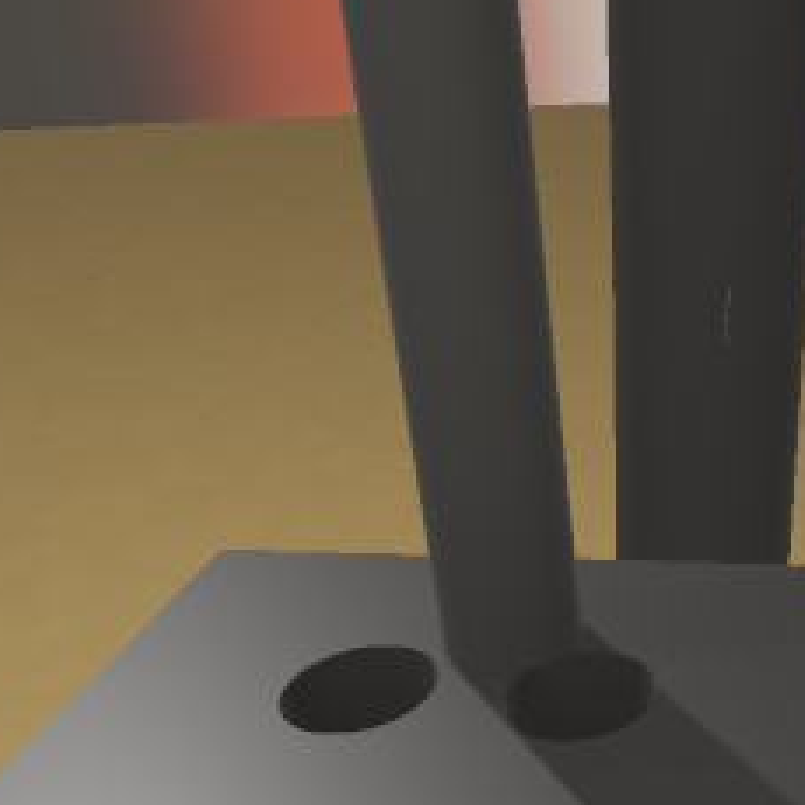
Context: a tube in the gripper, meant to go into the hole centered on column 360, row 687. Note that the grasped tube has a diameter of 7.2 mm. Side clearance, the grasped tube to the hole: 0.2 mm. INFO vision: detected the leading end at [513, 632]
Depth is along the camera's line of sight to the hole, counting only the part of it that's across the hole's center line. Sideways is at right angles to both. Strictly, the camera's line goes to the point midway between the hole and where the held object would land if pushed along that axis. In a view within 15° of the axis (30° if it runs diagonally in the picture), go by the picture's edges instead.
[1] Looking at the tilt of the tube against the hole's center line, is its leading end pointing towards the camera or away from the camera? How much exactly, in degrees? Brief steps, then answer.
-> If it were straight, the tube would be seen about 58° from end-on
It's seen about 56° from end-on
Its rear end leans 58 - 56 = 2° towards the camera, so its leading end points away from the camera
So: away, 2°
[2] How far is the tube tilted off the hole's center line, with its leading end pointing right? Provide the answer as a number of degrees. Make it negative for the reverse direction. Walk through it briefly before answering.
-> Leading end at [513, 632]
30 mm back along its center line: [438, 62]
If it were straight, that would be at [428, 58]
The difference has a component of 8.2 px right
At about 24.13 px/mm, that's 8.2 / 24.13 = 0.3 mm
Its rear end leans asin(0.3 / 30) = 1° that way, so its leading end points left
So: -1
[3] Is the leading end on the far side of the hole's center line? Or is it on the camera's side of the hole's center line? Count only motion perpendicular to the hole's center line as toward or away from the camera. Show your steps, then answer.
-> Leading end at [513, 632], hole at [360, 687]
Gap along the axis ≈ 0.3 mm
Pushed straight in, it lands at [514, 637]
Its miss has a component of 16.7 px away from the camera
Scale that way ≈ 10.43 px/mm
Offset = 16.7 / 10.43 = 1.6 mm
So: far side
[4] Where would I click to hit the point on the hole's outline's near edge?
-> [363, 730]
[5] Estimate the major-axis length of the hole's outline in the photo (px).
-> 163 px
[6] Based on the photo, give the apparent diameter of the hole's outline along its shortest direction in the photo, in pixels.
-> 81 px
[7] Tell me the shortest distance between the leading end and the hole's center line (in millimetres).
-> 8.0 mm
